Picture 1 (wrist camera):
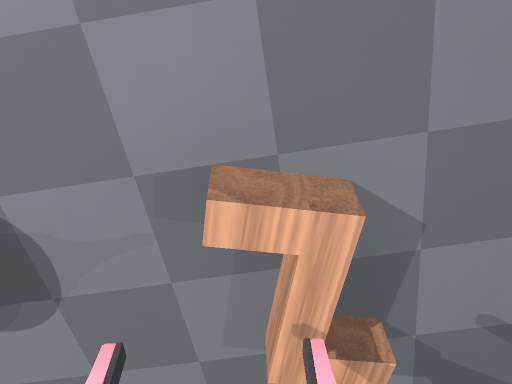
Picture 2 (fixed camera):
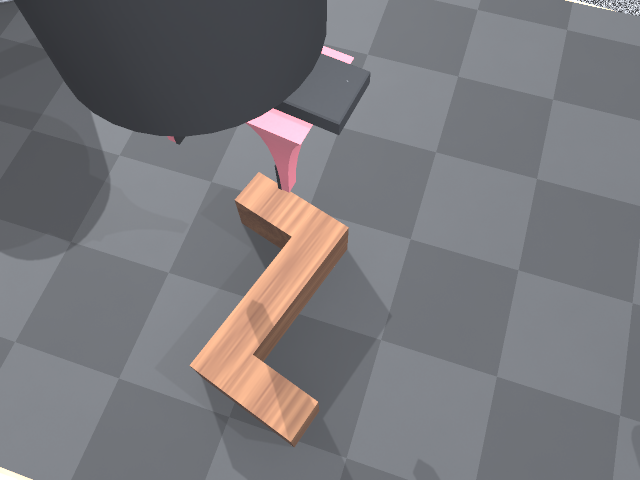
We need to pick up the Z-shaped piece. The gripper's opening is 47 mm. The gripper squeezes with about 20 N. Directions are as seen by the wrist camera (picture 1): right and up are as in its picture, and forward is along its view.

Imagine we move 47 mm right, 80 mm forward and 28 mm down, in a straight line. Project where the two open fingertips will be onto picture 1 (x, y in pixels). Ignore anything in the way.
(282, 343) and (385, 341)

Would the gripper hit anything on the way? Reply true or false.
true

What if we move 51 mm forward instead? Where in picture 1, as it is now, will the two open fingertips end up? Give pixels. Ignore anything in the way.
(166, 299) and (287, 296)

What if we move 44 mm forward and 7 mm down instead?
(162, 323) and (289, 321)

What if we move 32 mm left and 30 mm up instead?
(3, 234) and (182, 231)

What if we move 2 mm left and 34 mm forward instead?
(150, 311) and (286, 308)

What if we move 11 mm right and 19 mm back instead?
(148, 381) and (362, 376)
